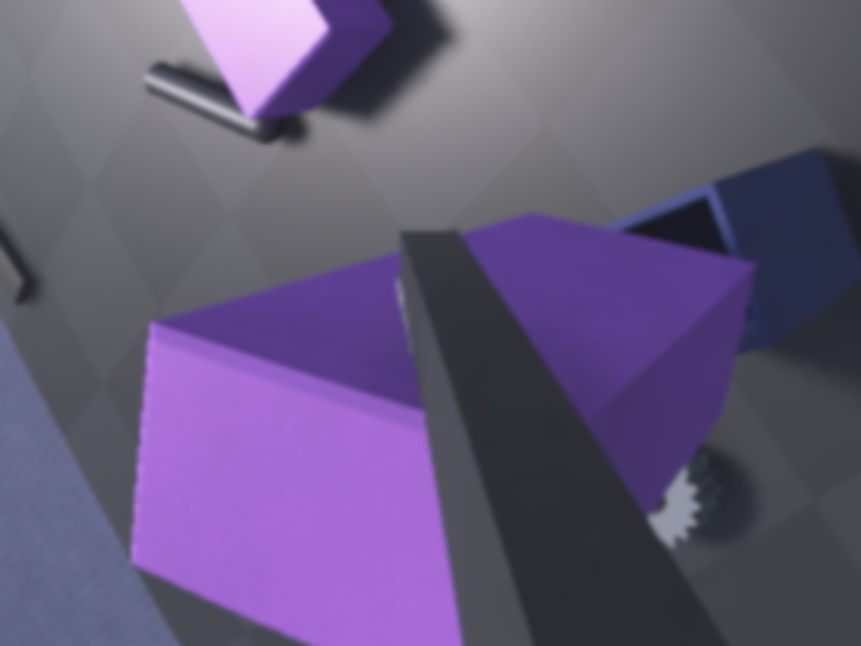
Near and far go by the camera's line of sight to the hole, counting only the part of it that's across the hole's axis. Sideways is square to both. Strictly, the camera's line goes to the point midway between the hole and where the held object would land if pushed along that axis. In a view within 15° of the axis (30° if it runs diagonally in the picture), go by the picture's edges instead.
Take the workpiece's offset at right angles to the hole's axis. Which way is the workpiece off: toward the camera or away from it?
Toward the camera, 4 mm.
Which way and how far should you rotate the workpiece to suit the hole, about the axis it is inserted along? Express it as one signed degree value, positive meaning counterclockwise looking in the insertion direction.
+33°
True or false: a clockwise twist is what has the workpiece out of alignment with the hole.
True
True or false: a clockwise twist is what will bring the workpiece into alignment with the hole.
False
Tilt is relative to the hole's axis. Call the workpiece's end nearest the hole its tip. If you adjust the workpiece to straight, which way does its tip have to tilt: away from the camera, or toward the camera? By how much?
Toward the camera, 13 degrees
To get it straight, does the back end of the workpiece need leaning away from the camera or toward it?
Away from the camera
